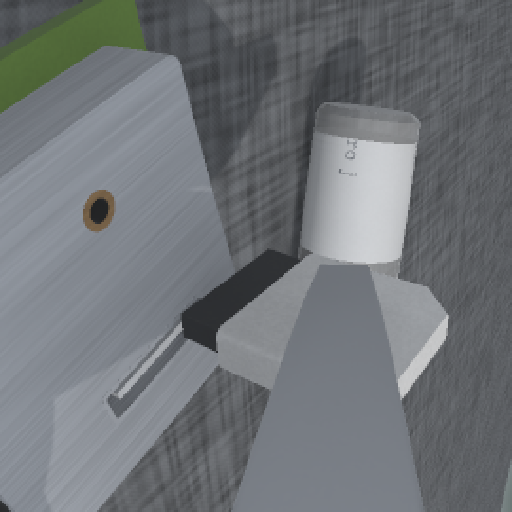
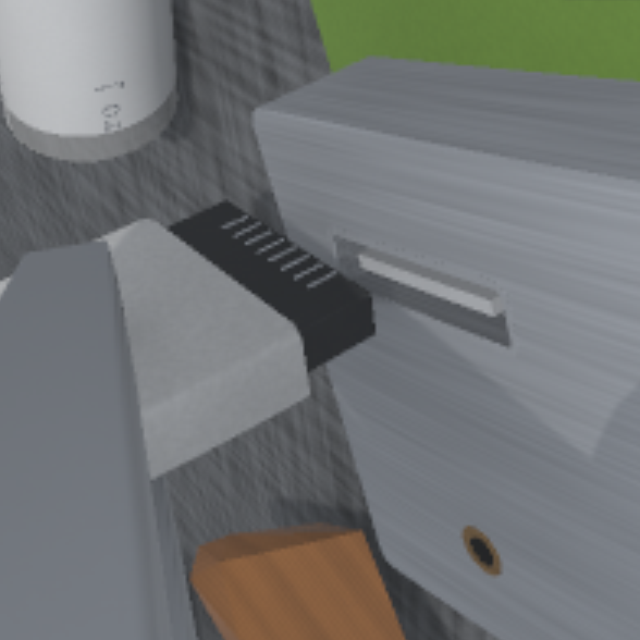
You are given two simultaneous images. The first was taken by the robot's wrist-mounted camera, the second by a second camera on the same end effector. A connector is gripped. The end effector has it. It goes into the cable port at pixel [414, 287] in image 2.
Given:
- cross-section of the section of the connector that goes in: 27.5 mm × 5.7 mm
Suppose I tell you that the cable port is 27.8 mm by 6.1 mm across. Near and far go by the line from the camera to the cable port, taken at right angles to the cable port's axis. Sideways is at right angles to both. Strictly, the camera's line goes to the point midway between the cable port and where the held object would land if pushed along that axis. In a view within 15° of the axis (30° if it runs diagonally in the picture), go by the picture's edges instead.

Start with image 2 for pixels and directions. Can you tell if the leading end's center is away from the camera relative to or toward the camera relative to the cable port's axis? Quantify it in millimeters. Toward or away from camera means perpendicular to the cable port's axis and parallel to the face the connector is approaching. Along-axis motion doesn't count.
Away, 17.3 mm
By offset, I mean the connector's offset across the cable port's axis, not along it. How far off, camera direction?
17.3 mm too far from the camera.
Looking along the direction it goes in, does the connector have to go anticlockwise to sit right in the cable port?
Yes
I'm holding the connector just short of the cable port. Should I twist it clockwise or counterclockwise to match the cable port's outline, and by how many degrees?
Counterclockwise, 12.8 degrees.
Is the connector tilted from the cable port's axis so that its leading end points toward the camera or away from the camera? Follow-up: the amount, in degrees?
Away, 2.3°
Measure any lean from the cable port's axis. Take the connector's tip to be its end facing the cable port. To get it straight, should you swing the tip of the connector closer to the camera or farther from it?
closer
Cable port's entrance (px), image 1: (159, 356)
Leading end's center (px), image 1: (228, 290)
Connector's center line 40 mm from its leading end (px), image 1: (419, 359)
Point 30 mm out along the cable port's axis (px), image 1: (304, 416)
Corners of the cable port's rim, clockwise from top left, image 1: (199, 295), (207, 317), (117, 419), (105, 399)
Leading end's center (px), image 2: (296, 262)
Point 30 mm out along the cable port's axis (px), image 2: (142, 431)
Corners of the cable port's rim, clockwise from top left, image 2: (331, 233), (499, 290), (513, 349), (345, 283)
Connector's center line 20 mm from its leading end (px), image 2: (138, 341)
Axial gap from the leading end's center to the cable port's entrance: 2.4 mm
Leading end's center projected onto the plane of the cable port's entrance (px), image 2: (314, 253)
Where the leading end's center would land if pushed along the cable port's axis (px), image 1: (218, 287)
